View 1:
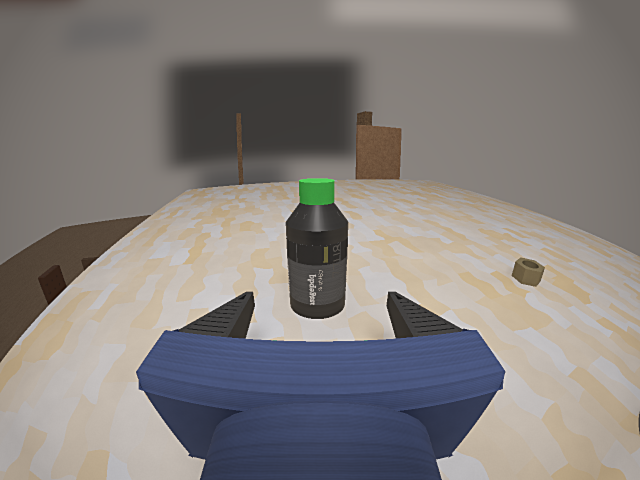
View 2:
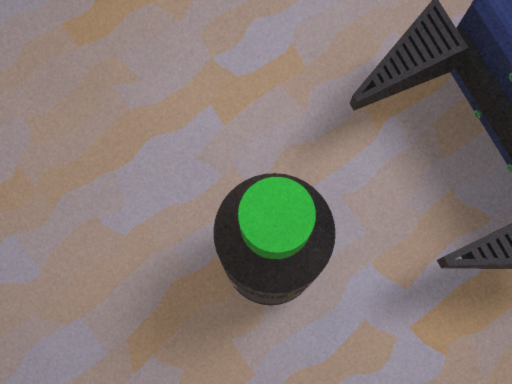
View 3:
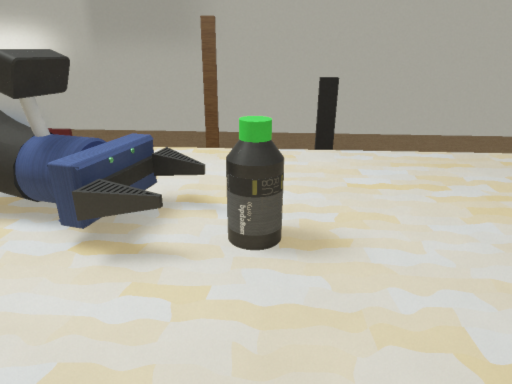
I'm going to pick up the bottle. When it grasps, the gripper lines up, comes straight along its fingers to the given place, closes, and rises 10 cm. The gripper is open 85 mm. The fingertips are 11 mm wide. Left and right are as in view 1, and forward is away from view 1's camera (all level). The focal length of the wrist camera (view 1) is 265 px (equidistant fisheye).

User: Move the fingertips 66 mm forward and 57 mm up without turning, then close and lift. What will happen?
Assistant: It's held firmly, and lifts cleanly.
